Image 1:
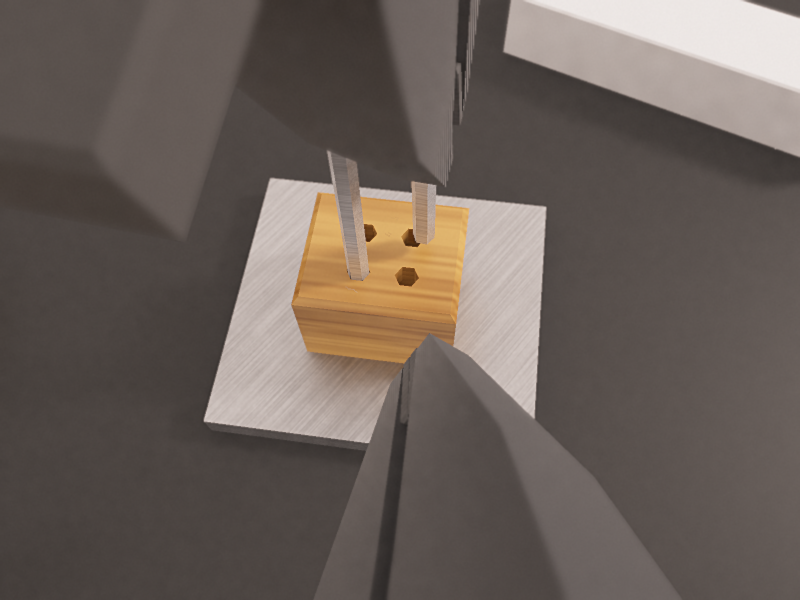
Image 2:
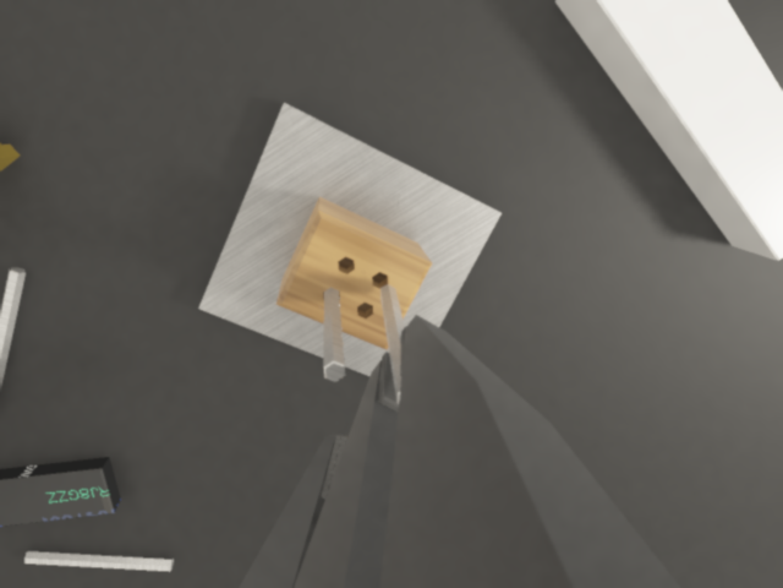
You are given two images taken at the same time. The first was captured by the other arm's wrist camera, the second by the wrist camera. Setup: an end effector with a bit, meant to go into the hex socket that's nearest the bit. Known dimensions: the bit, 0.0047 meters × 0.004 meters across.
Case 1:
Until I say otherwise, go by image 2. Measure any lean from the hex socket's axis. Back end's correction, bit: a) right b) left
a
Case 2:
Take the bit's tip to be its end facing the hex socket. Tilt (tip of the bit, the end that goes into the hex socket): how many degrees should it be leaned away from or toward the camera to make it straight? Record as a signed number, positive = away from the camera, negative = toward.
3°
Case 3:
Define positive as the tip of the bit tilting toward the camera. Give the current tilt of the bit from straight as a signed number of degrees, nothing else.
3
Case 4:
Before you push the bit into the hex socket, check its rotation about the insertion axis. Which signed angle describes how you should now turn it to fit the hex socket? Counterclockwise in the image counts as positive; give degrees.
+6°
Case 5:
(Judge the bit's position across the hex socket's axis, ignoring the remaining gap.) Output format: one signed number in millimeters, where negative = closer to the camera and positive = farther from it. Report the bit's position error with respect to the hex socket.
2.7
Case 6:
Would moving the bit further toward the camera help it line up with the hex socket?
Yes
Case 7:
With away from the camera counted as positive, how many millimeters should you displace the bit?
-2.7 mm
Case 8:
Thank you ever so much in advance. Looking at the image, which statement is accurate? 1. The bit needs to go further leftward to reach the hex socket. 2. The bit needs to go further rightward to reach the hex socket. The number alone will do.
1
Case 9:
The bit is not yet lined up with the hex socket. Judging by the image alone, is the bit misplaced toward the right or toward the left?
Toward the right
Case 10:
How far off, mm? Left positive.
-0.9 mm
